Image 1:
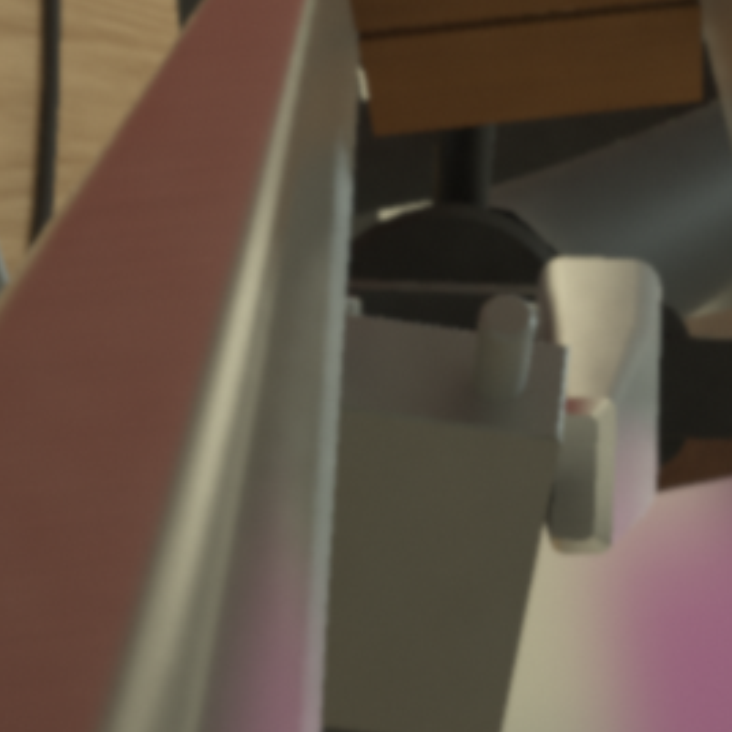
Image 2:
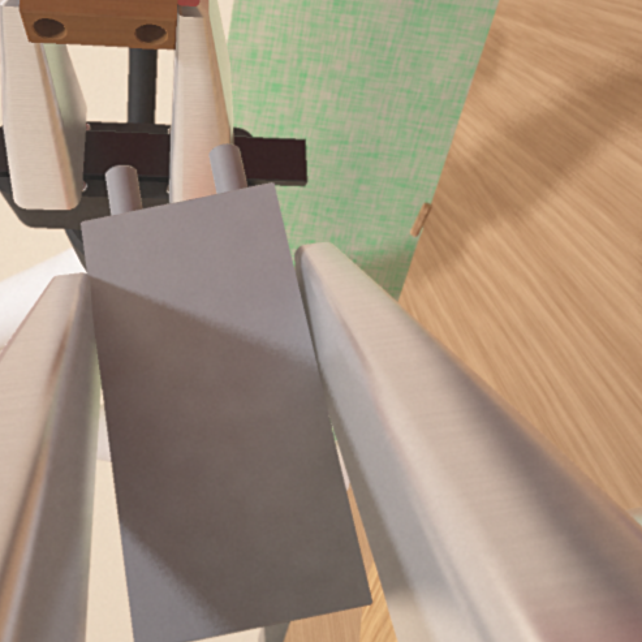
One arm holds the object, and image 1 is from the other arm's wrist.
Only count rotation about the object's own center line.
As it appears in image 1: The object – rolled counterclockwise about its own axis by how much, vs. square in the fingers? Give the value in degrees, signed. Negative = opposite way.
-5

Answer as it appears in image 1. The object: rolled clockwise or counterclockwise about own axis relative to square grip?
clockwise

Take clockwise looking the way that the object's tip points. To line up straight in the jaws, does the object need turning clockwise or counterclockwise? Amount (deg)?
5° clockwise
